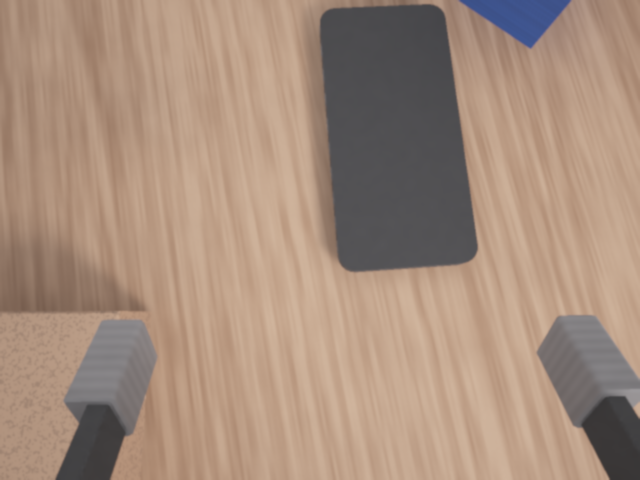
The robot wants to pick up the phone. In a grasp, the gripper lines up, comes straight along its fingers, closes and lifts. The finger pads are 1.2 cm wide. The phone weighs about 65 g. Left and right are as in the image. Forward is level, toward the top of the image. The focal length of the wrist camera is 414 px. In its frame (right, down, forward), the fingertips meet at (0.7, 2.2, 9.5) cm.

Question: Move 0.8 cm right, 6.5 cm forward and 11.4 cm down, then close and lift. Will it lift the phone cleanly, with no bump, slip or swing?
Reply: No.

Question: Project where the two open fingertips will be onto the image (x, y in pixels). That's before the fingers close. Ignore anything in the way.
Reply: (257, 199) and (427, 199)
